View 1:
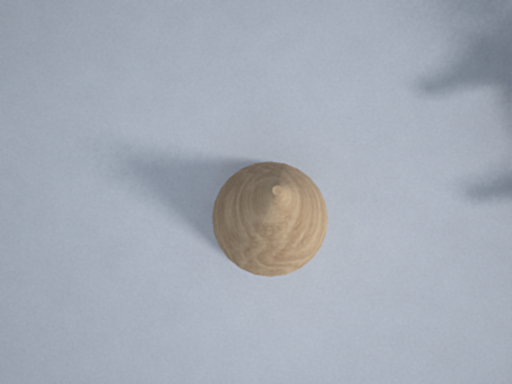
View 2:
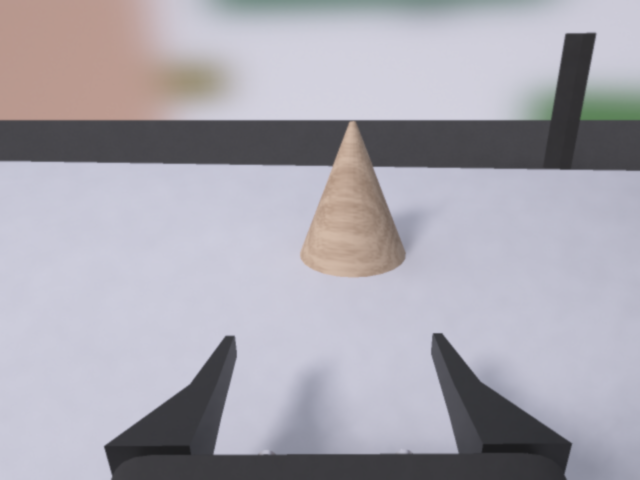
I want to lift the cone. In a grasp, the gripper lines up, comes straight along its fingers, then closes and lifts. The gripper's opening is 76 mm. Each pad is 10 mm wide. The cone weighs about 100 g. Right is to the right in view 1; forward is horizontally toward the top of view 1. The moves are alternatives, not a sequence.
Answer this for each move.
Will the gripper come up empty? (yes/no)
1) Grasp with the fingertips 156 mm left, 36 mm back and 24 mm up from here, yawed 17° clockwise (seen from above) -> yes
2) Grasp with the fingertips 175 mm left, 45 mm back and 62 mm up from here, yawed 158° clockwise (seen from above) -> yes
